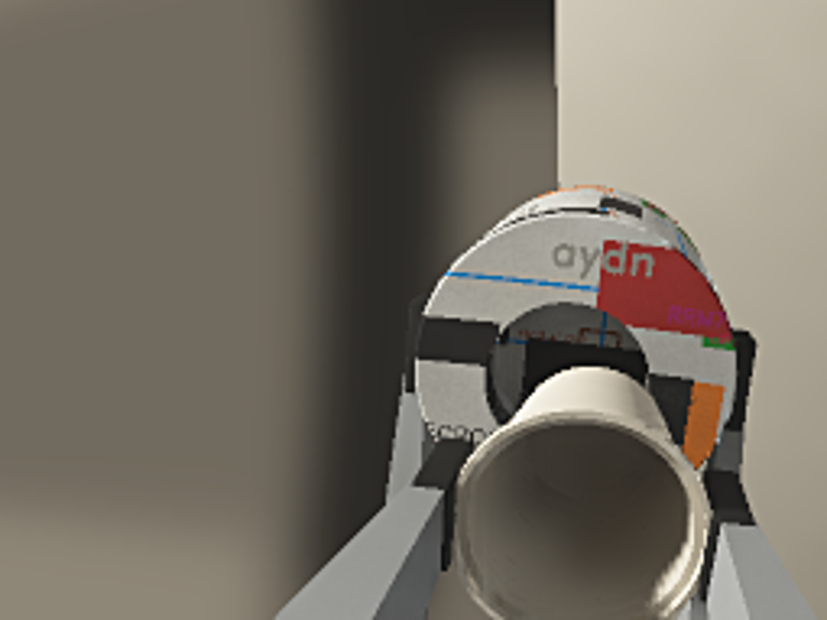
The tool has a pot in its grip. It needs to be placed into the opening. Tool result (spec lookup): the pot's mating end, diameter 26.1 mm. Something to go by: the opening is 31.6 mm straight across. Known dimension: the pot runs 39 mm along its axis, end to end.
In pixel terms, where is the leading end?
(591, 437)

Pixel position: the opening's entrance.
(566, 383)

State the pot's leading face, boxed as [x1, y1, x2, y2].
[518, 366, 664, 503]

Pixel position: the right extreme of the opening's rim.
(648, 398)

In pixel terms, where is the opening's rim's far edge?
(554, 459)

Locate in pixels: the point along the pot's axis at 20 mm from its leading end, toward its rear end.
(585, 481)

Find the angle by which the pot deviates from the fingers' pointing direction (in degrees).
2

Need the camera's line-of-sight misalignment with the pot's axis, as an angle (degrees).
21

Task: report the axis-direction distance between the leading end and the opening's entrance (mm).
12.4

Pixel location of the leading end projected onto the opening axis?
(561, 404)

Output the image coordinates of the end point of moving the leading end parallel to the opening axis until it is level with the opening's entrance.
(594, 414)

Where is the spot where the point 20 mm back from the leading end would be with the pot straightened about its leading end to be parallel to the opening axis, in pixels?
(585, 481)

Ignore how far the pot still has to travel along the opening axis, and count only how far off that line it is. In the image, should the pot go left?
Yes

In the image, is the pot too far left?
No

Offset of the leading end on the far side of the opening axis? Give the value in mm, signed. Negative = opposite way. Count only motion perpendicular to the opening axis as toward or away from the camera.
5.0

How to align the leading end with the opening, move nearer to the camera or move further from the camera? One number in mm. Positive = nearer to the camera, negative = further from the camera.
5.0
